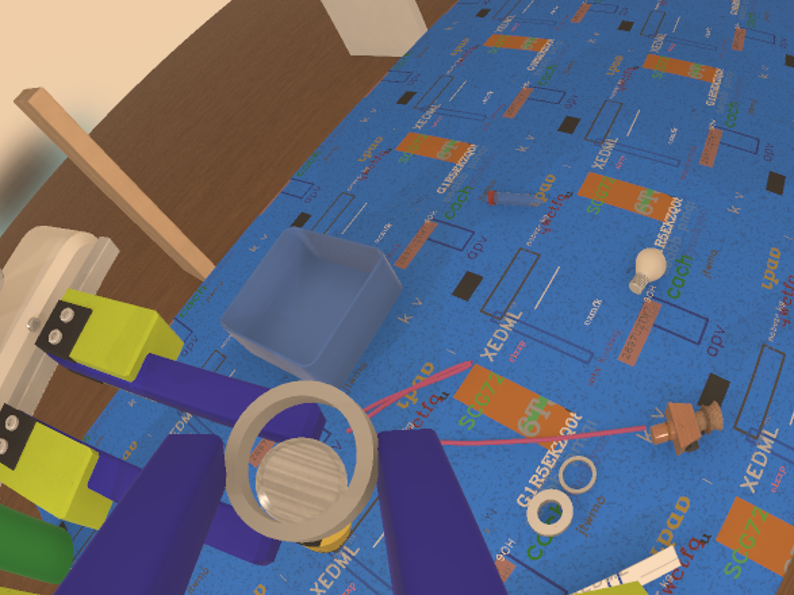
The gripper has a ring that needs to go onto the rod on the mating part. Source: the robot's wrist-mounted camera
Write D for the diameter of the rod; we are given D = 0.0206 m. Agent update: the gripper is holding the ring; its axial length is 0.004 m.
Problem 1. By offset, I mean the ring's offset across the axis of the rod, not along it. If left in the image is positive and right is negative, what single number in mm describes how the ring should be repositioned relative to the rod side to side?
+1.9 mm
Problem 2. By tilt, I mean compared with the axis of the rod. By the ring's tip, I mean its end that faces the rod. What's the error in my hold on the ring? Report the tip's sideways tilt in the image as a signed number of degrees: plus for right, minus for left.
21°
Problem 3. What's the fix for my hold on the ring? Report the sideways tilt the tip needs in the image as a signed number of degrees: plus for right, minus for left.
-21°
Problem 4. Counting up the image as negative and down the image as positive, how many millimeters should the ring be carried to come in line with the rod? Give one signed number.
+0.6 mm
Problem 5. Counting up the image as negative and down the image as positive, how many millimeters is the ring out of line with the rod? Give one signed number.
-0.6 mm
